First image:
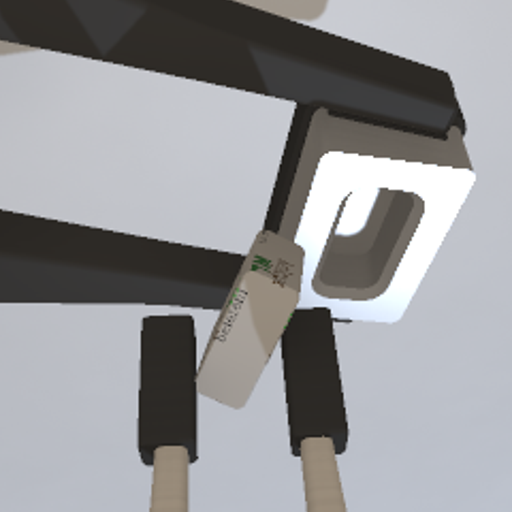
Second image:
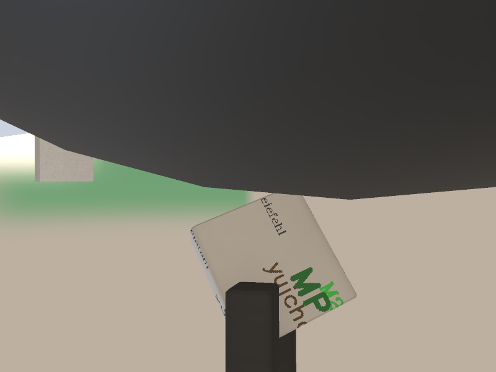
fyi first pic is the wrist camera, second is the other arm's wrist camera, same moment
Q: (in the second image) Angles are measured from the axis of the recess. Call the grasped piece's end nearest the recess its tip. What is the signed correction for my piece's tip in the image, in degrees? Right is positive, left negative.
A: 26°

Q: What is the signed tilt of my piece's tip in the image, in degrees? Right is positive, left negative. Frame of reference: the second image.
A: -26°
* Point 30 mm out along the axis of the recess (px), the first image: (387, 361)
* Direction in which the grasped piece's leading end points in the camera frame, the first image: [0.07, -0.45, 0.89]

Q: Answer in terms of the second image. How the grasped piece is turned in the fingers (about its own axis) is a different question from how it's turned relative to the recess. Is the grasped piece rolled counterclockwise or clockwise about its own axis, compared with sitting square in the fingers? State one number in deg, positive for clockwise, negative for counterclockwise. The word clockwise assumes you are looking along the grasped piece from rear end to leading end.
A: 27
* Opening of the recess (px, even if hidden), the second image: (262, 171)

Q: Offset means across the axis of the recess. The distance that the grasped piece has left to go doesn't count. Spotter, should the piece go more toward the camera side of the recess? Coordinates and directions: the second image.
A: No
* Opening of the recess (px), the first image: (365, 248)
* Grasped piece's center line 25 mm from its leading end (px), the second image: (296, 320)
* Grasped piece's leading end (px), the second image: (243, 211)
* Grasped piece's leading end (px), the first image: (257, 292)

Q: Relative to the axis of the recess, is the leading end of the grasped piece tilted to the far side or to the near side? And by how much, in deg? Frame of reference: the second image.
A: Far side, 15 degrees

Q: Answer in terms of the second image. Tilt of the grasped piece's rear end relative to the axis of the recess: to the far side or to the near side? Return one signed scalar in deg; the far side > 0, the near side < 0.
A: -15
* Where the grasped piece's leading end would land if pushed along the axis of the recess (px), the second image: (243, 161)
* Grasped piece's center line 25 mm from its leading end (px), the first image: (244, 341)
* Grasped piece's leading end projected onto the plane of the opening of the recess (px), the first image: (254, 252)

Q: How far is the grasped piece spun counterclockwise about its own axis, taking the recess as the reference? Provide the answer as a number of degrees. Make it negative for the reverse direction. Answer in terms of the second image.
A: -13
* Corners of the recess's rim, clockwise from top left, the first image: (354, 192), (421, 200), (375, 296), (316, 291)
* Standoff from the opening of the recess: 11 mm
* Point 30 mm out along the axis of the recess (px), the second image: (262, 281)

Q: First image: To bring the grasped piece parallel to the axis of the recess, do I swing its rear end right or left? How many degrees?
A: Right, 4 degrees

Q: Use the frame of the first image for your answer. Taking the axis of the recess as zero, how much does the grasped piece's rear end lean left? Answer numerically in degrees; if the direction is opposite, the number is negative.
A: 4
